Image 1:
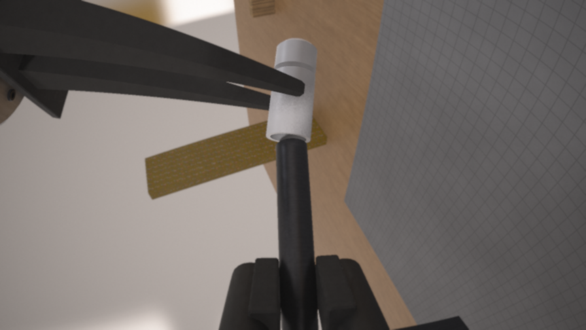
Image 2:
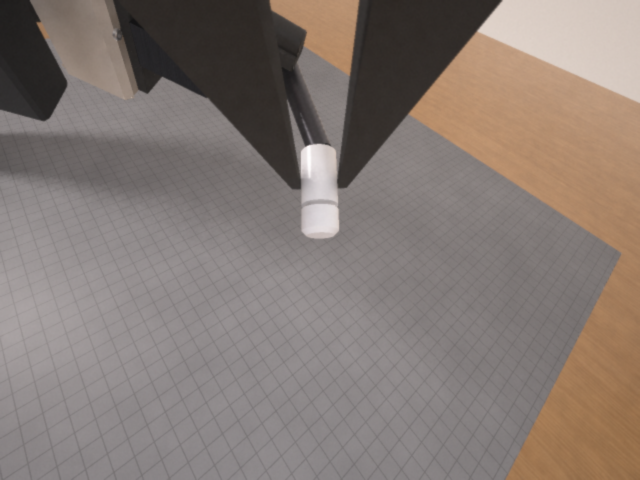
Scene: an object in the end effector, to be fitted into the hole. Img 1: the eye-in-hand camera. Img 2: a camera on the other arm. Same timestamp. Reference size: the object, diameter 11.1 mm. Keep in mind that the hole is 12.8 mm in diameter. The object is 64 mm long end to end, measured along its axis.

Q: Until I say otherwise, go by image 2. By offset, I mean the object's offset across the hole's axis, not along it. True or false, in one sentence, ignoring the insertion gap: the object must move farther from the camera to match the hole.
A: False, it must not move farther from the camera.

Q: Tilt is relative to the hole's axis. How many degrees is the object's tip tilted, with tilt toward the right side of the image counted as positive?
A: 18°

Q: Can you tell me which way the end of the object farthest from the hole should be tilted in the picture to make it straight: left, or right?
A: Right
